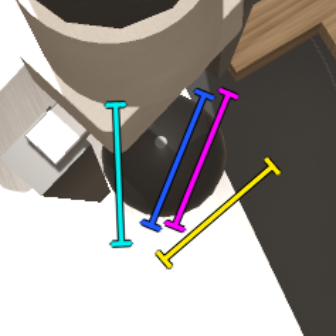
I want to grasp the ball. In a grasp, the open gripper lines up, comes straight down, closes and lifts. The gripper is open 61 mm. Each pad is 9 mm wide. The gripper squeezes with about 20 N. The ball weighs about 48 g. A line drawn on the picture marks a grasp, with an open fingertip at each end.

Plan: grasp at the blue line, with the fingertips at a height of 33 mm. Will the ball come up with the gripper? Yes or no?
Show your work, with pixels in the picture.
Open fingertips: (150, 225) and (204, 94)
Way in: clear.
The fingers overlap it by 20 mm from their tips.
Width at the pads: 50 mm
Once gripped, the pads press on it about 15° from head-on.
Weight: about 48 g
Center of mass: (163, 154), 7 mm horizontally from the middle of where it's gripped
The pads can hold that.
Answer: Yes
